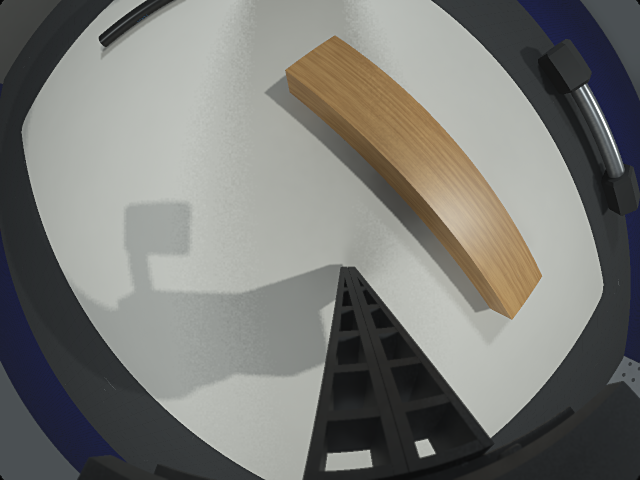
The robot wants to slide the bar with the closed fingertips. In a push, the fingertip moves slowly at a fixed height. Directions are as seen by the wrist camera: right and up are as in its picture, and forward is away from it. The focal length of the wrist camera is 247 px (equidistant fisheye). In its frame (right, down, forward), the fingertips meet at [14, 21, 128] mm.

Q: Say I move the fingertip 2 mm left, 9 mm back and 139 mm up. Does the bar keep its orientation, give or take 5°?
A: No.

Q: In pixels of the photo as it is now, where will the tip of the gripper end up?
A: [340, 46]

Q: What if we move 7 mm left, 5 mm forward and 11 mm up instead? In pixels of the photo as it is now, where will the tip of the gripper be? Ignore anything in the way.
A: [333, 259]
